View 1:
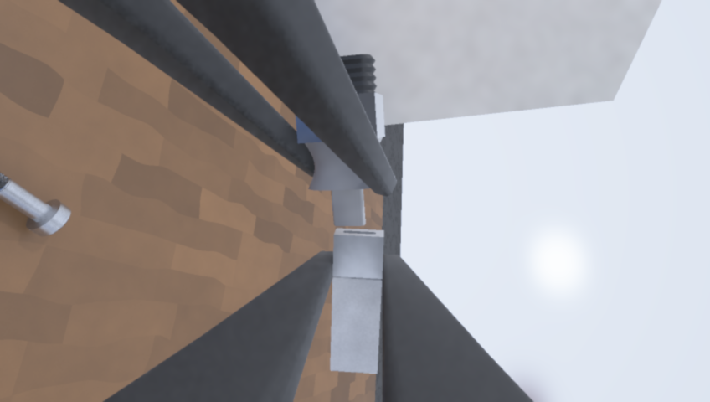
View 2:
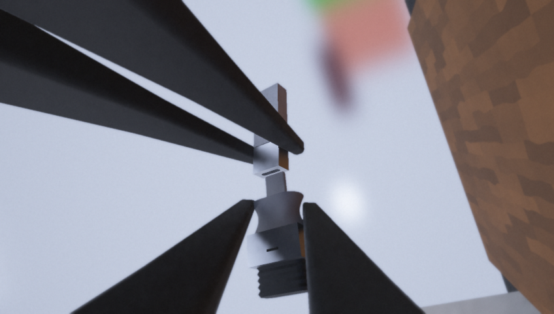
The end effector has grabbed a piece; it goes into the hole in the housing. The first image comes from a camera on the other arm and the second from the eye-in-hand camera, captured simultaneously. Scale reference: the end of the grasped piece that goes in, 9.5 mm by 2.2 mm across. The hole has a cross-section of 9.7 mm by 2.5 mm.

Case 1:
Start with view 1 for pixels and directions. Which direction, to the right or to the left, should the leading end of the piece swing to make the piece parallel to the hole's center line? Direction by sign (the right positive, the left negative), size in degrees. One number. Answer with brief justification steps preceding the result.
Leading end at (349, 225)
10 mm back along its center line: (347, 191)
If it were straight, that would be at (350, 191)
The difference has a component of 3.7 px to the left
At about 3.49 px/mm, that's 3.7 / 3.49 = 1.1 mm
Its rear end leans asin(1.1 / 10) = 6° that way, so its leading end points to the right
=> -6
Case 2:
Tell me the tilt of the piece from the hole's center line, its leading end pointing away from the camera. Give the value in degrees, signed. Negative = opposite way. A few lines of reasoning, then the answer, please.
Leading end at (349, 225)
10 mm back along its center line: (347, 191)
If it were straight, that would be at (350, 191)
The difference has a component of 0.0 px nearer to the camera
At about 0.59 px/mm, that's 0.0 / 0.59 = 0.0 mm
Its rear end leans asin(0.0 / 10) = 0° that way
=> 0
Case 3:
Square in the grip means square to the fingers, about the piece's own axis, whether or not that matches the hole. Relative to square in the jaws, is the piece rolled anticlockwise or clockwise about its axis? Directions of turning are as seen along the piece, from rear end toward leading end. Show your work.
Across its leading end, its midline runs from (334, 225) to (364, 224)
Square in the fingers, that would run from (338, 223) to (361, 226)
So it's rolled about 29° anticlockwise
=> Anticlockwise
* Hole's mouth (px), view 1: (359, 232)
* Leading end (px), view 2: (275, 175)
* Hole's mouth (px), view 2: (270, 172)
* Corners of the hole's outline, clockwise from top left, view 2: (260, 174), (277, 168), (281, 170), (264, 175)
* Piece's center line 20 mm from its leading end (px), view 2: (279, 221)
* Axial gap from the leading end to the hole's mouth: 2.2 mm
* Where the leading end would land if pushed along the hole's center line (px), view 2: (274, 170)
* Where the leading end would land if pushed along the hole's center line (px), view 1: (349, 232)
